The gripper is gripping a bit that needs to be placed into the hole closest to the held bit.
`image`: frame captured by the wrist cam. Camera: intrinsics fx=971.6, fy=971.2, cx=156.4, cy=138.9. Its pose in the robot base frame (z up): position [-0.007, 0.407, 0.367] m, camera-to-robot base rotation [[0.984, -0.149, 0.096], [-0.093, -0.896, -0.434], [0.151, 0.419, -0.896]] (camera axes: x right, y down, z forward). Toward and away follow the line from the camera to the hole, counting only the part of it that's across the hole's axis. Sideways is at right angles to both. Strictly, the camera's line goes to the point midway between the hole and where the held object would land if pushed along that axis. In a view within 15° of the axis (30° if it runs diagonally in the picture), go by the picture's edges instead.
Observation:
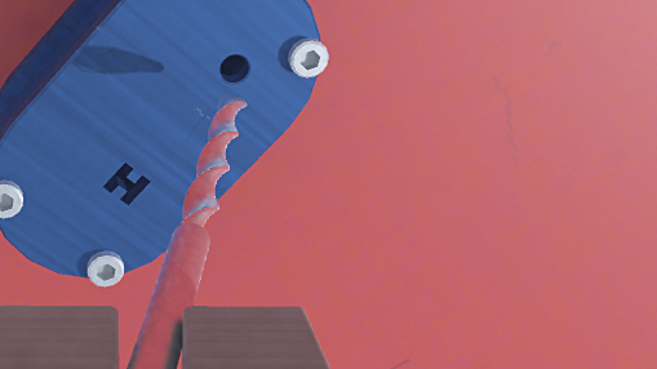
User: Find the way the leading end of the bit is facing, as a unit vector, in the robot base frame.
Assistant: [0.33, -0.04, -0.94]
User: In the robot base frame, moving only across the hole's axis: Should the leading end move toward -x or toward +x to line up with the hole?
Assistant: +x
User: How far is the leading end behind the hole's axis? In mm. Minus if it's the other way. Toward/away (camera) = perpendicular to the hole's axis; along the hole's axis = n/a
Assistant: 0.1
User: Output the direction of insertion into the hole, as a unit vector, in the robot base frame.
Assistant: [0.00, 0.00, -1.00]
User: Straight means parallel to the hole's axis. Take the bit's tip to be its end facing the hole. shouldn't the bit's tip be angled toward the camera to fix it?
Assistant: yes
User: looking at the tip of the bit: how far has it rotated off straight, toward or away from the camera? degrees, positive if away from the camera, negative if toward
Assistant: +10°
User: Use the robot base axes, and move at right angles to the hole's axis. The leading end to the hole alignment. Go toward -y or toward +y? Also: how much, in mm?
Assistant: 1.0 mm +y
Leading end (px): (233, 101)
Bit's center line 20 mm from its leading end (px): (210, 176)
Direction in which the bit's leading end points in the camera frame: [0.18, -0.41, 0.89]
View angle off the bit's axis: 23°
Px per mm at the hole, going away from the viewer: 7.3
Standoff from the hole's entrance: 7.2 mm
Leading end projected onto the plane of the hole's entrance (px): (220, 79)
